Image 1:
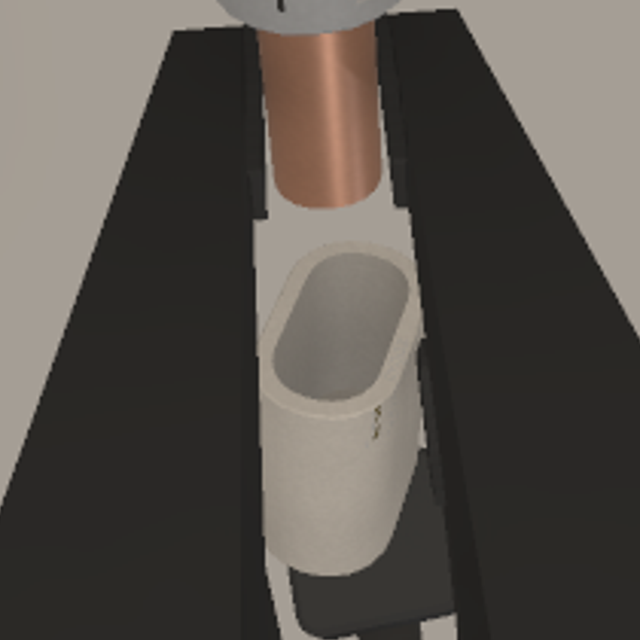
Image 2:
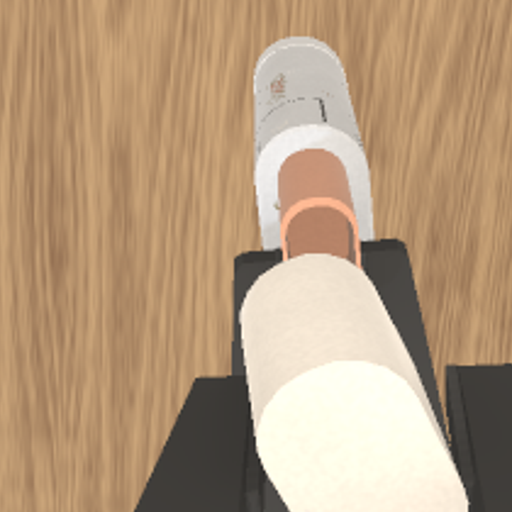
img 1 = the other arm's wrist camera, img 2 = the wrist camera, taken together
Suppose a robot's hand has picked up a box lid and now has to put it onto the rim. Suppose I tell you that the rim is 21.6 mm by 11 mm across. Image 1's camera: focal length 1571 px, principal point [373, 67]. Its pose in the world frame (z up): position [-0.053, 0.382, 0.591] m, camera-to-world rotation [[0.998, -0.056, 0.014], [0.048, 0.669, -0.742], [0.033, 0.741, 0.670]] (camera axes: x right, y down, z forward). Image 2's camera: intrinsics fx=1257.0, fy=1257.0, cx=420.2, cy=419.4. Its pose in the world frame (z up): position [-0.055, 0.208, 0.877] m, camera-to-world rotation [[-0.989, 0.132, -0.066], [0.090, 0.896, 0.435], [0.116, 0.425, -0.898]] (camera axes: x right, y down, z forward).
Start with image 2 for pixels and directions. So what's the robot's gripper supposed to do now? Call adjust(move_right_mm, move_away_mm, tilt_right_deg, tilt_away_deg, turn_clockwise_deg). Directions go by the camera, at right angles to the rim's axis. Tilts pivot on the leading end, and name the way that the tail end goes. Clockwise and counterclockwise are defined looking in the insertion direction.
adjust(0.3, 0.3, -4, 0, 21)
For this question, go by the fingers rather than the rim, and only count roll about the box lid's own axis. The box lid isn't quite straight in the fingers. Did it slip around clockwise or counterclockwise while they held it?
It slipped around counterclockwise, 23 degrees.
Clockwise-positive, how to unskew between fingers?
+23°
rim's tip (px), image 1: [324, 135]
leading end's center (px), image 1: [342, 323]
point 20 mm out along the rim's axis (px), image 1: [335, 269]
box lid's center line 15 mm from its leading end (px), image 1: [341, 407]
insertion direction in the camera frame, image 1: [-0.04, -0.78, -0.63]
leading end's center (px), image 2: [331, 355]
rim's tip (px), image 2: [323, 269]
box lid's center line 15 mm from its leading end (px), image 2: [347, 412]
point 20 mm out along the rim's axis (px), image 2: [330, 326]
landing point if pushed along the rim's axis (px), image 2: [320, 268]
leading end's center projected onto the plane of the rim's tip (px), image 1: [327, 133]
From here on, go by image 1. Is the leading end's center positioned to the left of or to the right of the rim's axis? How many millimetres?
0.3 mm right
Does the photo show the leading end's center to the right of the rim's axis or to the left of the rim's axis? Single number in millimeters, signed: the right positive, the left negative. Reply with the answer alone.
0.3
